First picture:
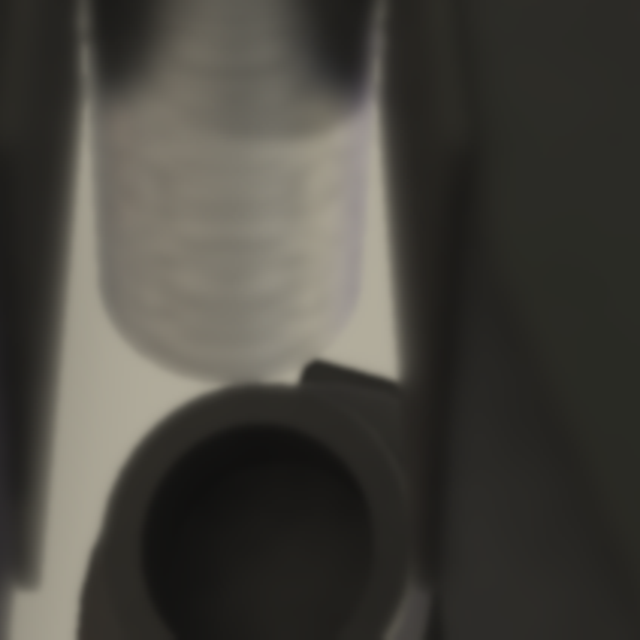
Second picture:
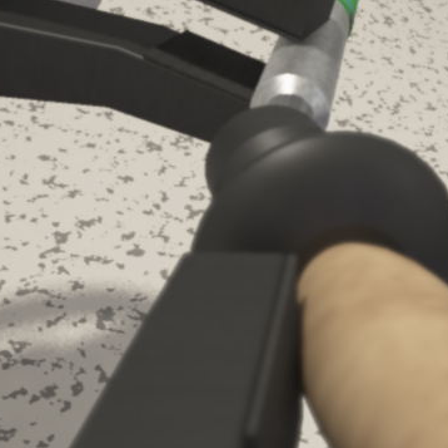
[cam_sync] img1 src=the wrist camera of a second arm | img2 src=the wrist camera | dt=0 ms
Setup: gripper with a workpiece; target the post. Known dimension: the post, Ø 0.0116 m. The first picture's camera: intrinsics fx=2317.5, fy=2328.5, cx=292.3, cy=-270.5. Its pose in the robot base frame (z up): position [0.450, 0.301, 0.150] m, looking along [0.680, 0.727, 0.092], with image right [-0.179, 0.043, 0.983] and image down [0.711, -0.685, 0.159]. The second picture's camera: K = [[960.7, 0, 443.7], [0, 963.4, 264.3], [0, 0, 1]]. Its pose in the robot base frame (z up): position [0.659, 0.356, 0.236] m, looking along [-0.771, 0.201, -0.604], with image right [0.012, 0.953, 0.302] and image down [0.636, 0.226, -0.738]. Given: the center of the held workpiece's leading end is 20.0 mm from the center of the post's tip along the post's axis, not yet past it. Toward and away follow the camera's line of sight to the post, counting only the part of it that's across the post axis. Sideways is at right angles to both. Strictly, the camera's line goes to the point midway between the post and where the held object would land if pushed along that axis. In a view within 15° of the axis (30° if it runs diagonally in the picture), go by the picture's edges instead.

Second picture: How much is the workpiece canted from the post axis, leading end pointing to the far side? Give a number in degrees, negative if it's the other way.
+8

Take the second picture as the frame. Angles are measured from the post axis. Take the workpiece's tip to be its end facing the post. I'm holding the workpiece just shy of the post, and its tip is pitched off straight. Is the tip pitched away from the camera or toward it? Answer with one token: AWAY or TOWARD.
AWAY

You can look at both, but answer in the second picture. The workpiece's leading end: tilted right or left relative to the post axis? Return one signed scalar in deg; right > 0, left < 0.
-19

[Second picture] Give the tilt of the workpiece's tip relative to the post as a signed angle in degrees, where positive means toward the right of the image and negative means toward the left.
-19°

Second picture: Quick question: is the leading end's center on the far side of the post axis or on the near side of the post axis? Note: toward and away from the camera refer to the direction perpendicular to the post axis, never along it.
near side

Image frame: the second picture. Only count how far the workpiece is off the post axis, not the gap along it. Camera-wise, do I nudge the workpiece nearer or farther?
farther
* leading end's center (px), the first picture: (256, 543)
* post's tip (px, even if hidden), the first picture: (229, 296)
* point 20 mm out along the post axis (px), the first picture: (228, 534)
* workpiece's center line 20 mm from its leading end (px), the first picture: (299, 607)
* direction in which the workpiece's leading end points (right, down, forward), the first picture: [-0.11, -0.49, -0.87]
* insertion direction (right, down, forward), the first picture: [0.02, -0.75, -0.66]
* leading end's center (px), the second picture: (269, 165)
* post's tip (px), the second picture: (288, 118)
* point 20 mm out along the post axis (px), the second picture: (269, 176)
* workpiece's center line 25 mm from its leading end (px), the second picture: (324, 254)
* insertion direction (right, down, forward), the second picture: [-0.02, -0.50, 0.87]
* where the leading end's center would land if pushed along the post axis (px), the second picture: (287, 108)
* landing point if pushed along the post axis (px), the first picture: (261, 305)
